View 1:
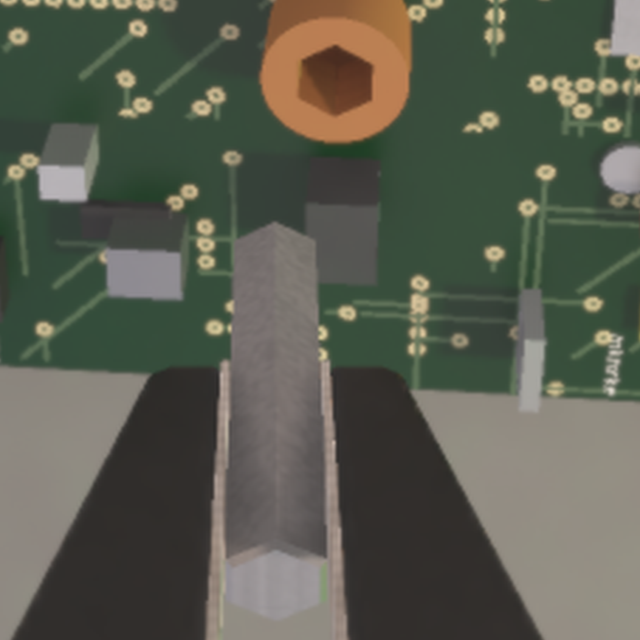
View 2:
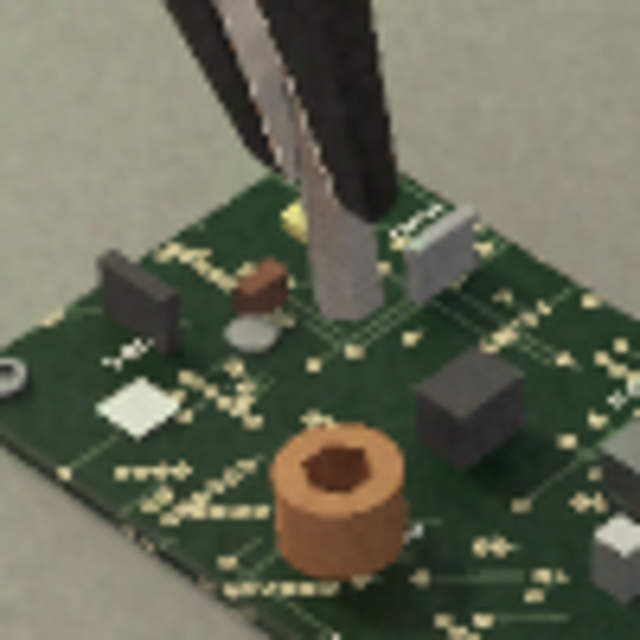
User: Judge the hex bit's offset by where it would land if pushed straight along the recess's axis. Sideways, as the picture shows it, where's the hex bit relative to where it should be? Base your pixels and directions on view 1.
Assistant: Too far left
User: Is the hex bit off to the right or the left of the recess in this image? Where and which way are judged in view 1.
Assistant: The left
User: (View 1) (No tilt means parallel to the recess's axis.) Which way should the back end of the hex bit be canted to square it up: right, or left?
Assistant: It should be canted left.
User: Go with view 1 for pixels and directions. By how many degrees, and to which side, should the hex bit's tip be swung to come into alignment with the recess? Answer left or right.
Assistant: 5 degrees, right
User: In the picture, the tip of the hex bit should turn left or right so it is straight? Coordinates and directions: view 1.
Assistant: right
